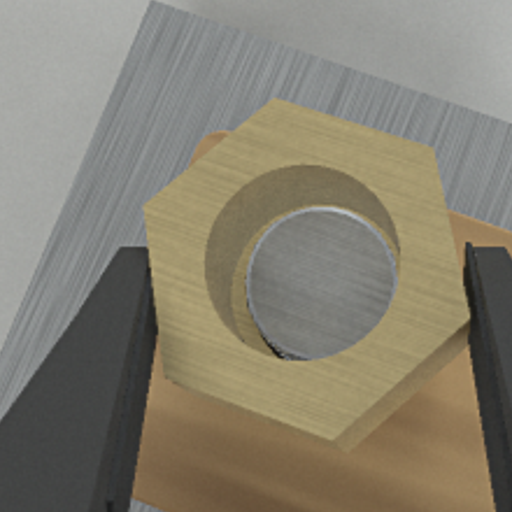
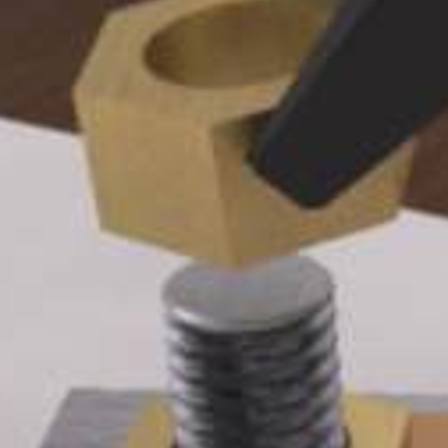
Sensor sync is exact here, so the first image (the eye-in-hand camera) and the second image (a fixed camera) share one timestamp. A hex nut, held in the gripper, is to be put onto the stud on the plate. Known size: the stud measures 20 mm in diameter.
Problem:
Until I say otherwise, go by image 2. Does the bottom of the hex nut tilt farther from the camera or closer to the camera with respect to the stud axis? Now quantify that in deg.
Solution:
Farther, 5 deg
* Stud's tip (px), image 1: x=321, y=281
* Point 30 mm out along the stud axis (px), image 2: x=225, y=26
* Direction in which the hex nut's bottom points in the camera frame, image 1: [0.11, 0.38, 0.92]
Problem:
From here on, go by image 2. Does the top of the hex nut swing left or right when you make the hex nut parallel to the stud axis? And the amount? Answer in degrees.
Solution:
Right, 4 deg
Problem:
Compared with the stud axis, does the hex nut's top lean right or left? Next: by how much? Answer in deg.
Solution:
Left, 4 deg
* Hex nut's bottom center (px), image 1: x=319, y=291
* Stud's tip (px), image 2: x=247, y=283
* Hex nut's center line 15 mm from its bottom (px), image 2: x=242, y=60
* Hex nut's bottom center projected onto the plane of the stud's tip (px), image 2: x=269, y=279
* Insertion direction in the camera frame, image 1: [0.04, 0.30, 0.95]
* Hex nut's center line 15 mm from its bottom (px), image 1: x=304, y=264
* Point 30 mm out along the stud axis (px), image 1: x=312, y=246
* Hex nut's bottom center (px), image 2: x=261, y=184
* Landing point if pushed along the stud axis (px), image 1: x=322, y=301
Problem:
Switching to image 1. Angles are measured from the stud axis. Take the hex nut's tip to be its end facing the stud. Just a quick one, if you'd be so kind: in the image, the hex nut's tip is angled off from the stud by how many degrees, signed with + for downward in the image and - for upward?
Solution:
+5°
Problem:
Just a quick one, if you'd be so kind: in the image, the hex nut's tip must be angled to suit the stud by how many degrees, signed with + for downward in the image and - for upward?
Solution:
-5°
